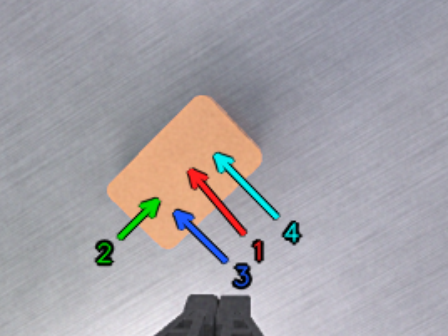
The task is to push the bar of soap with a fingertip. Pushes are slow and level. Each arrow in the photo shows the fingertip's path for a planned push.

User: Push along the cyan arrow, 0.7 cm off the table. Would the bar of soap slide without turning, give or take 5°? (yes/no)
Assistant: no
